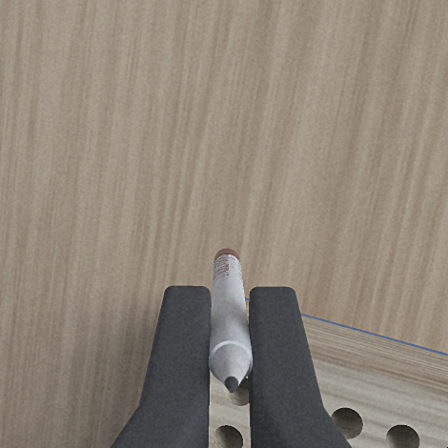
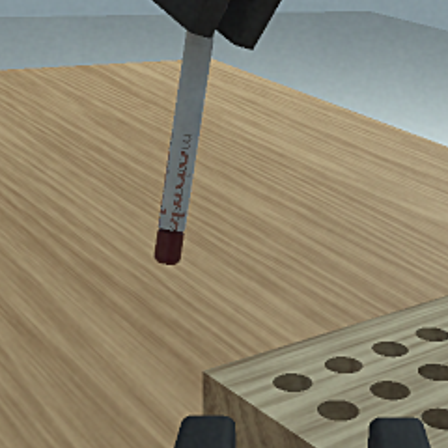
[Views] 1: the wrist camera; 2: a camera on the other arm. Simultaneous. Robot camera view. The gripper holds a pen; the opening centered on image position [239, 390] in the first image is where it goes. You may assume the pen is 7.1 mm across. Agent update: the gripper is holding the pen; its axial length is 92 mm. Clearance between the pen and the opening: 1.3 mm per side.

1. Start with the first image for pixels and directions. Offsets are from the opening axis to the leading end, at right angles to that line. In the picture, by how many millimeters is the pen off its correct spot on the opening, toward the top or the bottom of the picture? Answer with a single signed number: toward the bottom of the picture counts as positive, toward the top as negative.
-43.8 mm
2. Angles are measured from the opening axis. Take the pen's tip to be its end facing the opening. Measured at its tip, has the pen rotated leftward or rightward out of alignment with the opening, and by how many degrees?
Leftward, 13°
